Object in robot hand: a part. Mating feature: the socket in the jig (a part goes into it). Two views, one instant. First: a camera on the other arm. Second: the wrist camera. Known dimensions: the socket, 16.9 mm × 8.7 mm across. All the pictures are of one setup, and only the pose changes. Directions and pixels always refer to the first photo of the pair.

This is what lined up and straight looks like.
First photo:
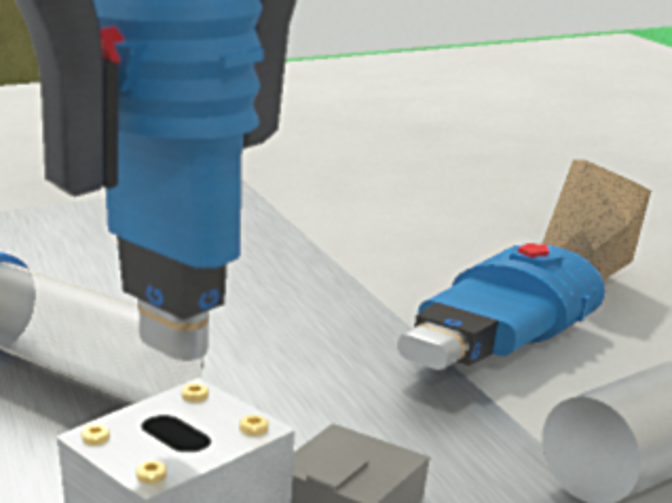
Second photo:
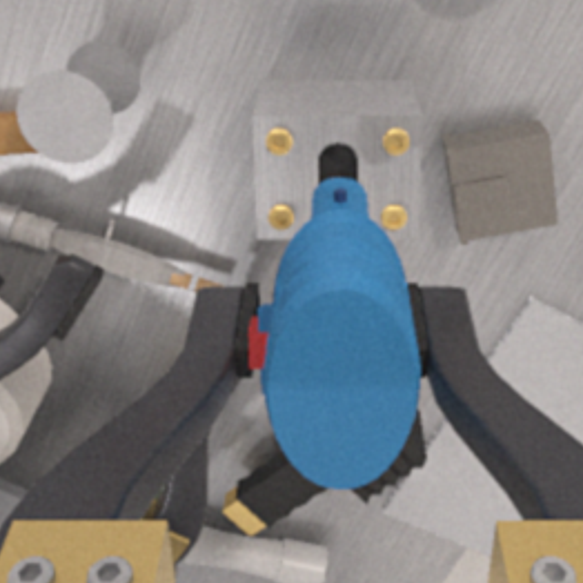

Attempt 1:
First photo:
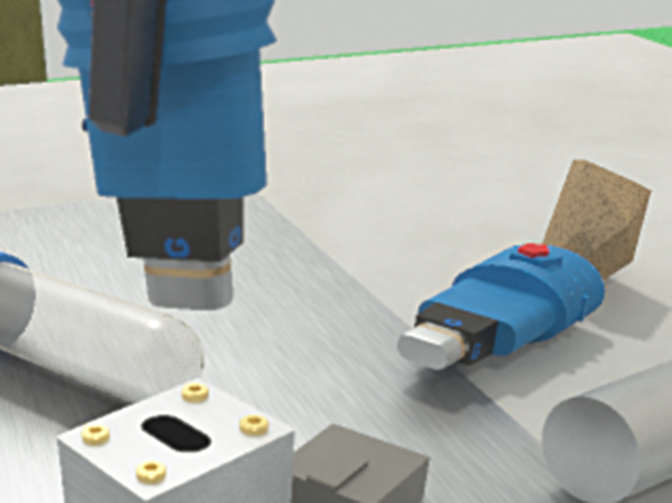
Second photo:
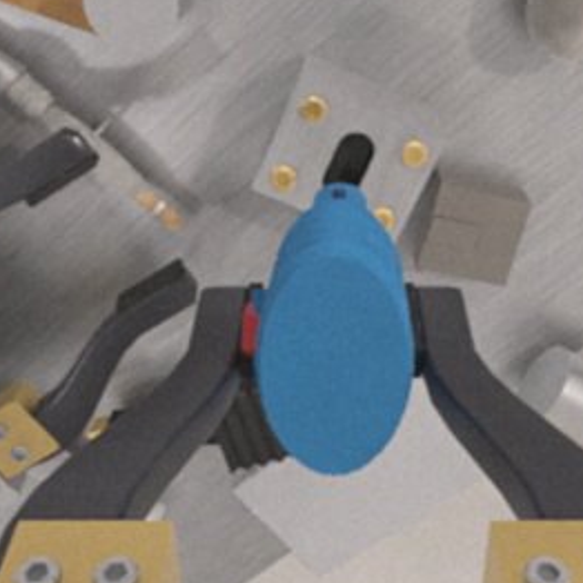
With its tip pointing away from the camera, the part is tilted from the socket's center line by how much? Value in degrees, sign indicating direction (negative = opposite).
-1
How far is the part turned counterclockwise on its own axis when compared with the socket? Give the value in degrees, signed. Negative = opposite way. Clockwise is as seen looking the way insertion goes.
24
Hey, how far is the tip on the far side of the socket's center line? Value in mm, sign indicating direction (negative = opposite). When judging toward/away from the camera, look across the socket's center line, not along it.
-3.5
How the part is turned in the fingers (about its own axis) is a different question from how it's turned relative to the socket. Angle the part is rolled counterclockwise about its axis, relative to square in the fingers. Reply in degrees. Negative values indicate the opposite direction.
0
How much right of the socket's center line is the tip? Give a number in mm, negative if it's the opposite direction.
3.2
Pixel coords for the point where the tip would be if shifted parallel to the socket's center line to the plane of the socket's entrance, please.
(192, 442)

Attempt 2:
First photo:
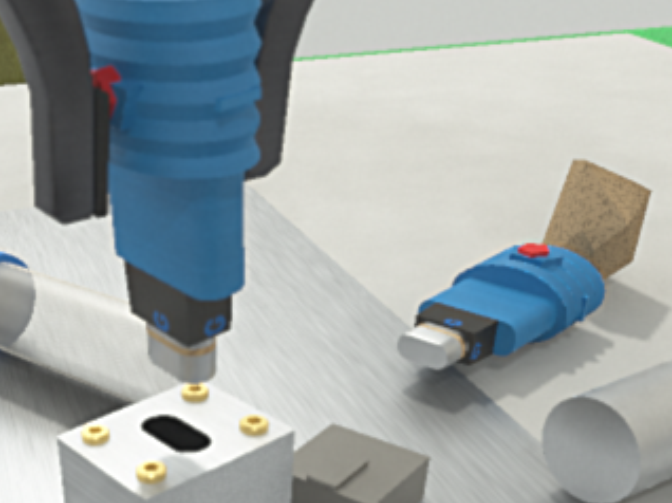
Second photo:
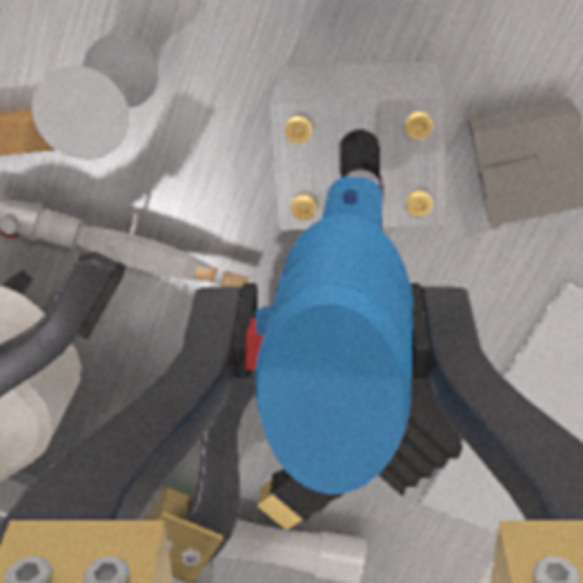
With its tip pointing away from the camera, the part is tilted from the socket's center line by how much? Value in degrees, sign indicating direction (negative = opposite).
4
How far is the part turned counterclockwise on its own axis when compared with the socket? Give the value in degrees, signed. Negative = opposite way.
-3
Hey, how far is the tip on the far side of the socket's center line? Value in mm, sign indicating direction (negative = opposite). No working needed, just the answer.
-1.7
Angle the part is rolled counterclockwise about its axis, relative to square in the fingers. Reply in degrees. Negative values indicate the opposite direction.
0
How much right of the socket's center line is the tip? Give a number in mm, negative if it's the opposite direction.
1.5
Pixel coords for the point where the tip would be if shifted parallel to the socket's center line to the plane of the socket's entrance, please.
(183, 437)
